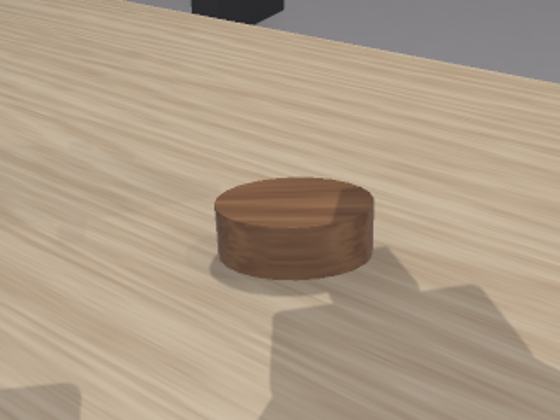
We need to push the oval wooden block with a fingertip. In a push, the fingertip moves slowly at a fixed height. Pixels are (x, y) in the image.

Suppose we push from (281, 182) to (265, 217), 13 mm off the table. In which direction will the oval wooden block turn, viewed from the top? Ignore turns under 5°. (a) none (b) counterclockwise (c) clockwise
b
